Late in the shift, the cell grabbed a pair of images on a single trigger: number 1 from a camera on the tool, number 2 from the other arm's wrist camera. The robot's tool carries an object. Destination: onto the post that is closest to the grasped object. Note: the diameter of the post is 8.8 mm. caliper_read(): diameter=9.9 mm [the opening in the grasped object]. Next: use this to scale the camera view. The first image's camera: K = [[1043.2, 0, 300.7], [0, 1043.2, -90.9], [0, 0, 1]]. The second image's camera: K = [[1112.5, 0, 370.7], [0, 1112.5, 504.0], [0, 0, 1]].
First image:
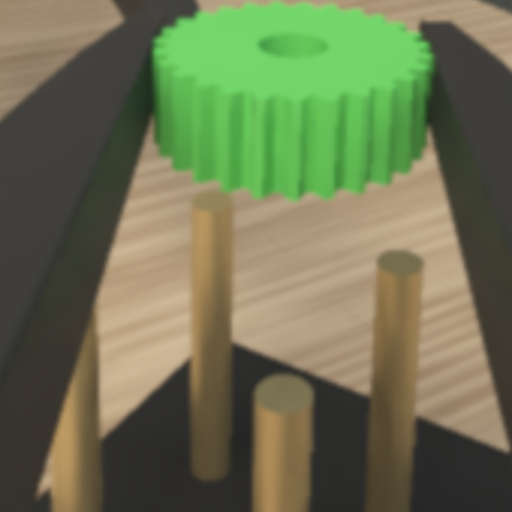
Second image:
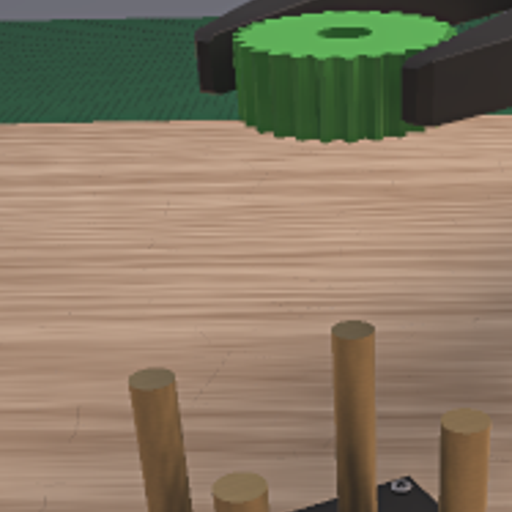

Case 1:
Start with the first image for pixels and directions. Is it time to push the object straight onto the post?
Yes. It's lined up and straight, so guide it straight on.

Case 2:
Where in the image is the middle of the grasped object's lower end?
(290, 133)

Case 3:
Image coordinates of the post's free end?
(283, 393)

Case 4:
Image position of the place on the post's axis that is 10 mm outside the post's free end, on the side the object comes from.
(285, 336)

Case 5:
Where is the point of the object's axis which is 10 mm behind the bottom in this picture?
(292, 67)

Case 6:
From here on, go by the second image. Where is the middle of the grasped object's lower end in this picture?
(346, 111)

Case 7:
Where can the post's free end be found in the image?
(352, 329)

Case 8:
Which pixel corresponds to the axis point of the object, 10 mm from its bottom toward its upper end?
(345, 53)

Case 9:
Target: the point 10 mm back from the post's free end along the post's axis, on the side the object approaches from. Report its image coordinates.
(351, 283)

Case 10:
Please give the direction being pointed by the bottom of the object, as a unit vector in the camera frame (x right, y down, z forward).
[0.02, 0.83, 0.56]

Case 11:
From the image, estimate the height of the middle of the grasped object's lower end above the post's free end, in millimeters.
43.0

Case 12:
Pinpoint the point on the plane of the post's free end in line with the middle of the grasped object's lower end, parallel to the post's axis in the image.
(352, 329)

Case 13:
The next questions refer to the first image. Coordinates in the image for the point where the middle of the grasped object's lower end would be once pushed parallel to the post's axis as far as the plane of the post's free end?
(283, 393)
